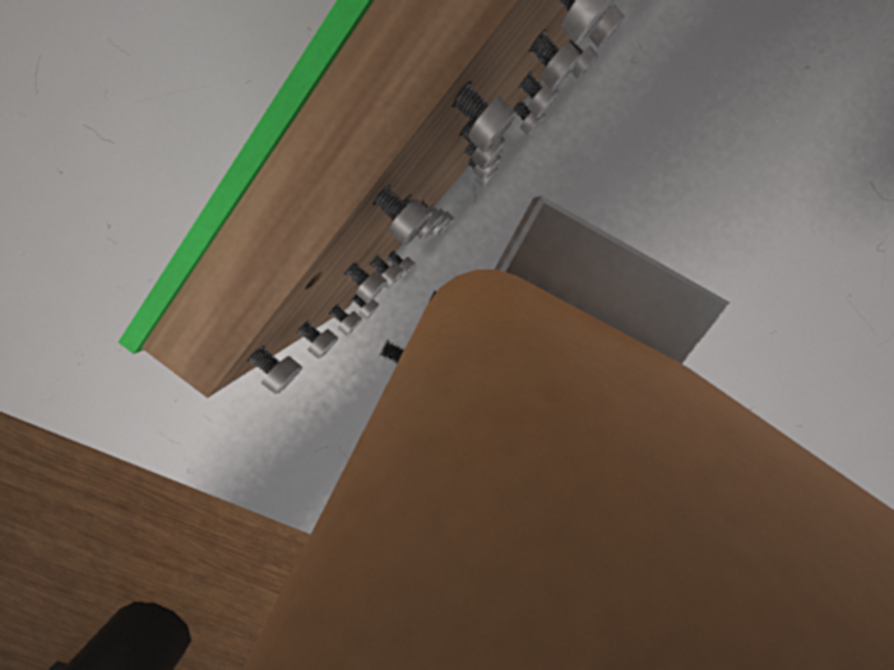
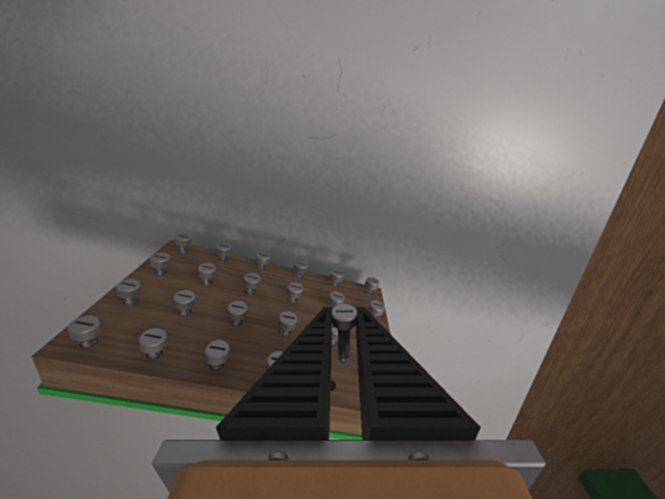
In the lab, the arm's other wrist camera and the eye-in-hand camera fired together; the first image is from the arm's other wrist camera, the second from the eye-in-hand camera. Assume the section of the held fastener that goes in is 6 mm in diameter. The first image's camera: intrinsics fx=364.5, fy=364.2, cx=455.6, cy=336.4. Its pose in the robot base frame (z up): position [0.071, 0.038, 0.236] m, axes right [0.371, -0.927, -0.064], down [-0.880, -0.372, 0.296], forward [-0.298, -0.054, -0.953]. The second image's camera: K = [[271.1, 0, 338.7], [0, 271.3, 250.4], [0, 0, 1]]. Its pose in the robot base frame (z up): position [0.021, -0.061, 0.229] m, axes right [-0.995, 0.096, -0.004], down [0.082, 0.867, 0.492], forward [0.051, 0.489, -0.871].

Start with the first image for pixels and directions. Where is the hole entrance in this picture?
(313, 280)

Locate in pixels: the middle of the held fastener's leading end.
(383, 347)

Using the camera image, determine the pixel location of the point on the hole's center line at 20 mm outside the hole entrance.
(368, 327)

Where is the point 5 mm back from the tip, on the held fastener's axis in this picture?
(399, 355)

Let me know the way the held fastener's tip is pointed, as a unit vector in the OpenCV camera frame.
[-0.89, -0.45, -0.11]

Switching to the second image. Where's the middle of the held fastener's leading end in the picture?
(343, 359)

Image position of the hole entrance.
(330, 385)

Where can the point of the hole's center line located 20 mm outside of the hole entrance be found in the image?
(340, 361)

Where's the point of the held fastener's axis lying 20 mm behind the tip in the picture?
(344, 328)

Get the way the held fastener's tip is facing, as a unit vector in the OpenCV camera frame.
[0.00, 0.88, 0.47]

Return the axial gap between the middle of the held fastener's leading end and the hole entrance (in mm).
27.2

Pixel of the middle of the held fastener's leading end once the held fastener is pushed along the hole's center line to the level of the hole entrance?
(329, 392)

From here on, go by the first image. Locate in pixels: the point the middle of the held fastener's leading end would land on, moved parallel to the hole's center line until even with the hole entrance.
(307, 282)

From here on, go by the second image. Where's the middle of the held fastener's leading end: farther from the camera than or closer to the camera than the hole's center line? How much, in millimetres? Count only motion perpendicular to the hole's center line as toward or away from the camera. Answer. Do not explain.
3.9 mm closer

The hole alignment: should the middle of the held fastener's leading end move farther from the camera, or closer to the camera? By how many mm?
3.9 mm farther

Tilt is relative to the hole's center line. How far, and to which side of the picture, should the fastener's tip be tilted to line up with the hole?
15° to the left

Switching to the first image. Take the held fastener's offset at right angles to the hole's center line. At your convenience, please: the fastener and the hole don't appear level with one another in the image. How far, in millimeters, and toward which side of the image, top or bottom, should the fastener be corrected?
Toward the top, 1.6 mm

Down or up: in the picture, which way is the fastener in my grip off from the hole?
down
